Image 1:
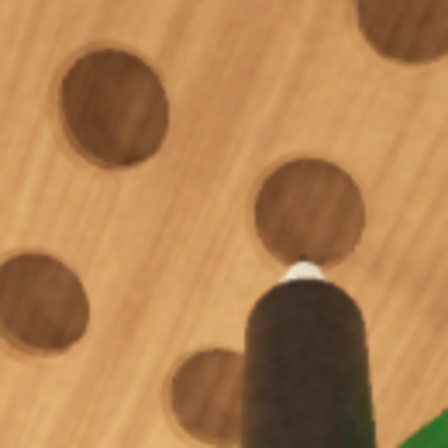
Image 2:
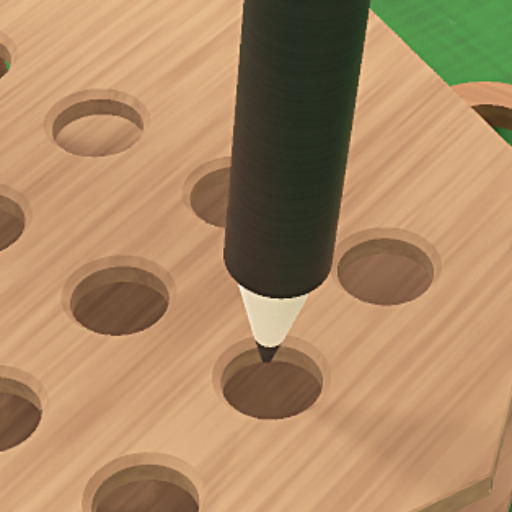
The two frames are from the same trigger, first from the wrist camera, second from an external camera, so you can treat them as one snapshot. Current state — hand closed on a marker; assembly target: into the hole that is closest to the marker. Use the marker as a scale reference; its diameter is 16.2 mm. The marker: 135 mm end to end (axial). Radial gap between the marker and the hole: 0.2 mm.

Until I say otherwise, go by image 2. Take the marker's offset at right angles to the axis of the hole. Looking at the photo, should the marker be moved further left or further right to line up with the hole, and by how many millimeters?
Further right, 0.7 mm
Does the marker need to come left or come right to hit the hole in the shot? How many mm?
Right, 0.7 mm
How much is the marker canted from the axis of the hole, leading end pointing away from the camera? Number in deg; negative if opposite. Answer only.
7
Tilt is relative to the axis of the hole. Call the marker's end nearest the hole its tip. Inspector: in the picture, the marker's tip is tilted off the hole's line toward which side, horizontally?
Left
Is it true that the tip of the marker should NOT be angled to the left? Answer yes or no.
yes
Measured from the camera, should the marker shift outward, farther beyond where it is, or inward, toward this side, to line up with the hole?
Outward
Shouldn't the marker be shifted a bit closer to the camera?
No
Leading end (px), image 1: [303, 261]
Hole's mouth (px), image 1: [308, 219]
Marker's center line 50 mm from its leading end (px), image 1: [307, 426]
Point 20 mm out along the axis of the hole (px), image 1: [293, 259]
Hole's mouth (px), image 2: [271, 376]
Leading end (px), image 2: [266, 359]
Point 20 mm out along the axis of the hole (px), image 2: [268, 287]
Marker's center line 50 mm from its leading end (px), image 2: [291, 140]
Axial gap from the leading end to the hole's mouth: 0.0080 m
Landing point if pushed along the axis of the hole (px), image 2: [267, 393]
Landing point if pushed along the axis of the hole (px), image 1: [309, 245]
